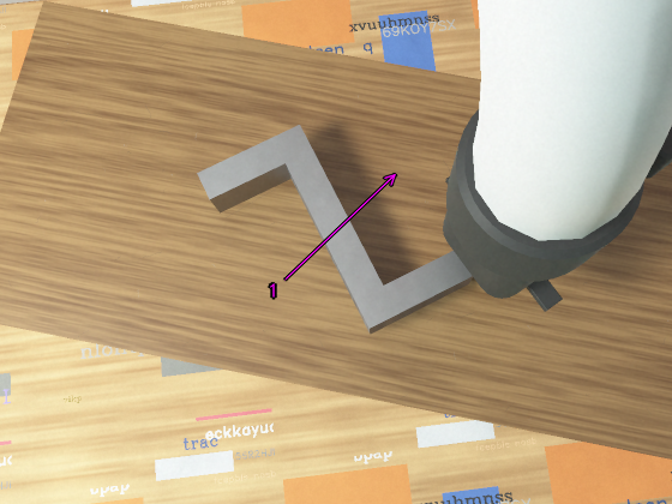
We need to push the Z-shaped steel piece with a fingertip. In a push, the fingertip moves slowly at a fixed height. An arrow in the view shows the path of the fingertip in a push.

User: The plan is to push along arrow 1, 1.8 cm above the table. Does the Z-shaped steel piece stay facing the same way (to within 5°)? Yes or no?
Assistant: No
